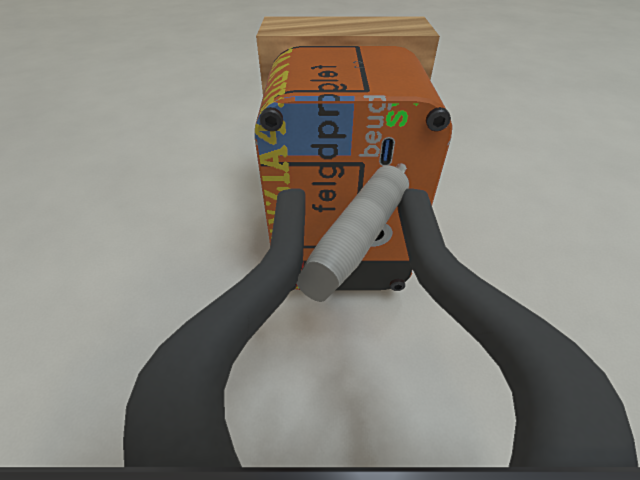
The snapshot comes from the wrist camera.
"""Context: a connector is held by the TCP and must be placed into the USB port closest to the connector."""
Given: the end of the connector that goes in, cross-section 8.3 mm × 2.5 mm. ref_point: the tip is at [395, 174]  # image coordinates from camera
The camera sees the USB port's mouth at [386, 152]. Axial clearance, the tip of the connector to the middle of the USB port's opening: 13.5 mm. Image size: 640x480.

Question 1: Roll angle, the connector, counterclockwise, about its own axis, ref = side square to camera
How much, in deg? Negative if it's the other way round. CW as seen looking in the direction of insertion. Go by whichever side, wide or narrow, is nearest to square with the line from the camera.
-2

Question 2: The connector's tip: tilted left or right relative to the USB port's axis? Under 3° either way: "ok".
right

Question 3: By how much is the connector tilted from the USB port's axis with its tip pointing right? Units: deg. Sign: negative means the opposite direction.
+28

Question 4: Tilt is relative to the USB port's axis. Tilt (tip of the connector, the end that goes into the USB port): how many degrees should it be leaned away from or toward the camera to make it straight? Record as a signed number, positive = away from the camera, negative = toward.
-11°

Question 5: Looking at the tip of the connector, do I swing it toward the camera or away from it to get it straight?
Toward

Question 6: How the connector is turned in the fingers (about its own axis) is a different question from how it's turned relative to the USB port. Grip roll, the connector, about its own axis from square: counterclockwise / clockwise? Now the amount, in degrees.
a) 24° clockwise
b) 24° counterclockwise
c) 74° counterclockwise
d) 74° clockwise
a

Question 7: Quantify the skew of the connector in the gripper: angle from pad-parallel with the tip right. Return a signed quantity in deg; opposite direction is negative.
+30

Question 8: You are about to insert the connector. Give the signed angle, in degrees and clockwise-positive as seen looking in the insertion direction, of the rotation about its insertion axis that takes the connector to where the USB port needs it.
-23°

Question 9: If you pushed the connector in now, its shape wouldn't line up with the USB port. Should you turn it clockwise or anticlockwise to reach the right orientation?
Turn it anticlockwise.

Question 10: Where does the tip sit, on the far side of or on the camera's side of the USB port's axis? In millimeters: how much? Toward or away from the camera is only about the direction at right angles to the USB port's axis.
camera's side, 2 mm

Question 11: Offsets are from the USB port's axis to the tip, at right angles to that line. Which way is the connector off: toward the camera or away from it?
Toward the camera, 2 mm.

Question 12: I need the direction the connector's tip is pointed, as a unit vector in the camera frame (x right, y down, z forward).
[0.50, -0.59, 0.63]

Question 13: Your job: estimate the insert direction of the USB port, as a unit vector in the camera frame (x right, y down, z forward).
[0.00, -0.69, 0.72]

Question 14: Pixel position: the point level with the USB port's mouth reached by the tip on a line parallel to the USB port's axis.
[388, 146]
